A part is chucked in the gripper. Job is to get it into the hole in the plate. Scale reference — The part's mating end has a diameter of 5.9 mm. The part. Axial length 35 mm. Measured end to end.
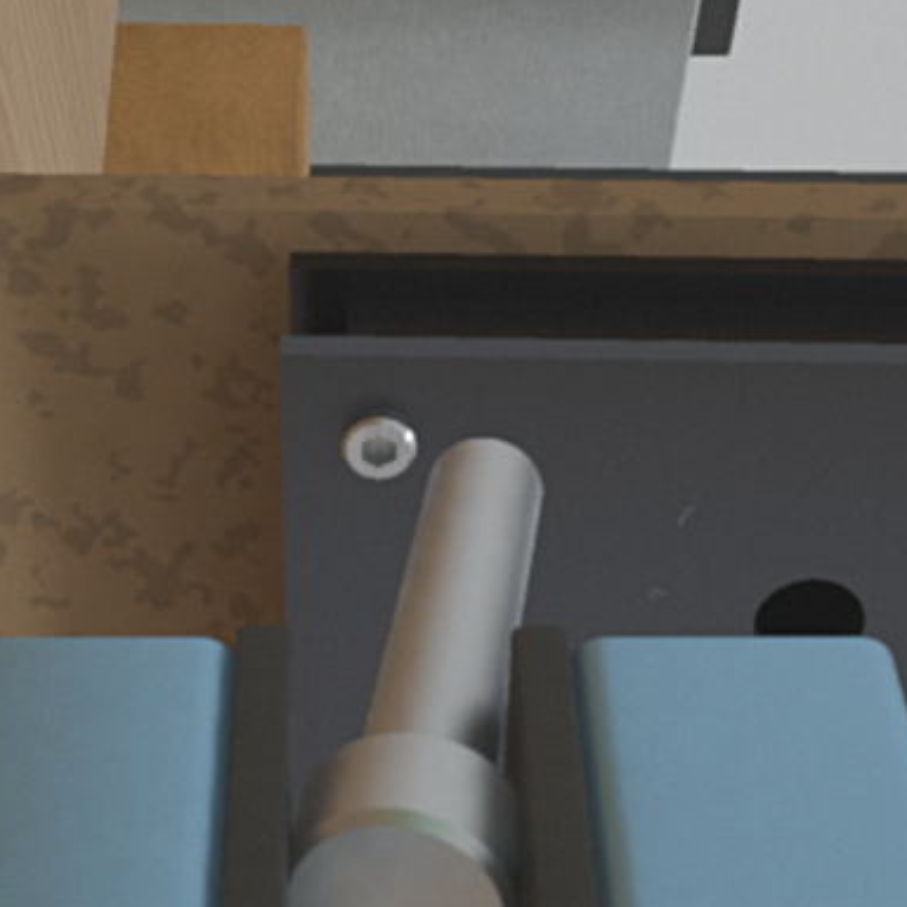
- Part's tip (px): x=485, y=488
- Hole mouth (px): x=809, y=623
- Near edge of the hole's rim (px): x=805, y=579
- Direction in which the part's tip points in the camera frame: [0.15, -0.48, 0.86]
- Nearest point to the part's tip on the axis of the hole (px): x=832, y=734
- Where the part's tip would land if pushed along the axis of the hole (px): x=481, y=385

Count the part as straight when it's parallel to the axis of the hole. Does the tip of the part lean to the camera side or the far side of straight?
It leans to the far side, by 7°.

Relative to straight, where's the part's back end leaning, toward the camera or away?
It's leaning toward the camera.

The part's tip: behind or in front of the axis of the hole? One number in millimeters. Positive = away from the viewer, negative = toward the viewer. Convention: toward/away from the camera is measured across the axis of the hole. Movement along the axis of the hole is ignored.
-19.6

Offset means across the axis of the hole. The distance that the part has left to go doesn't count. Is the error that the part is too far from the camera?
No

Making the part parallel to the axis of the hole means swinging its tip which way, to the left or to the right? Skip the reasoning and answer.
Left

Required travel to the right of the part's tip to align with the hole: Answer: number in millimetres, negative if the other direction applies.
16.7
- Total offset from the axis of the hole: 25.7 mm
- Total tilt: 9°
